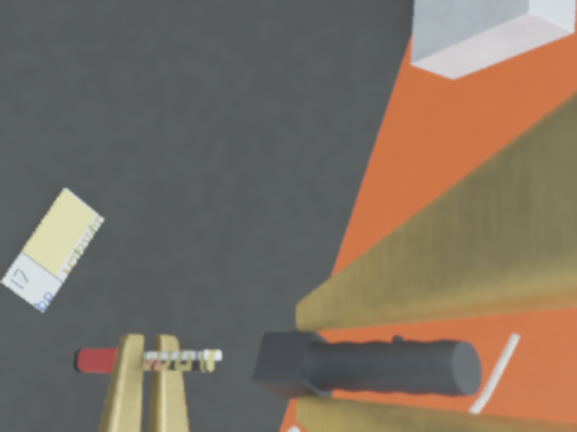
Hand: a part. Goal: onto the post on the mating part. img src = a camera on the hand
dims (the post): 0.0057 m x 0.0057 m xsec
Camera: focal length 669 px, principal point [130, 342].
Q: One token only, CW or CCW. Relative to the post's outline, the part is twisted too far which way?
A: CW
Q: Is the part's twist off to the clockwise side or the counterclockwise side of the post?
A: clockwise
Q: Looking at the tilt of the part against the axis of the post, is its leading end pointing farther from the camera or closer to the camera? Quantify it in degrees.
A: 14° closer
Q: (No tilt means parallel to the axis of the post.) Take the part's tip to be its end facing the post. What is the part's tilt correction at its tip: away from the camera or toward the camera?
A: The tip needs 14° away from the camera.
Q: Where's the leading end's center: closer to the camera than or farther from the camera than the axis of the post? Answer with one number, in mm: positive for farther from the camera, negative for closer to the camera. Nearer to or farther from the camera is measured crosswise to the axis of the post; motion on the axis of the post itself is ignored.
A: -3.4
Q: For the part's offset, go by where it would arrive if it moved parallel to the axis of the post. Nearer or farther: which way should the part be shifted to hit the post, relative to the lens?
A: Farther
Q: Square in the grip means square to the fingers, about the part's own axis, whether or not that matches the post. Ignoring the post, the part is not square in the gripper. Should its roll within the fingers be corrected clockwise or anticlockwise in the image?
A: Anticlockwise
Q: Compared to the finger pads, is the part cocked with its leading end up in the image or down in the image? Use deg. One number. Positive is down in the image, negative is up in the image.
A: 0
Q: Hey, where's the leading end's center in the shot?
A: [272, 365]
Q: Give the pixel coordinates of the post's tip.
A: [212, 360]
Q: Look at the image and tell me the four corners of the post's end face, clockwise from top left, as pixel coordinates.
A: [203, 350], [221, 350], [221, 371], [203, 371]
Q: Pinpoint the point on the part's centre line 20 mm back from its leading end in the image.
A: [351, 366]
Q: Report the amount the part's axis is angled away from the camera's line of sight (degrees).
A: 52
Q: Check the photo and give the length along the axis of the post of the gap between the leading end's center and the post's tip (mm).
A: 30.2
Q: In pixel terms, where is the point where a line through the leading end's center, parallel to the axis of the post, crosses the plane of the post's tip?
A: [201, 364]
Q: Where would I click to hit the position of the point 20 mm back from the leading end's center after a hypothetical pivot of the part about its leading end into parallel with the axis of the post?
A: [335, 366]
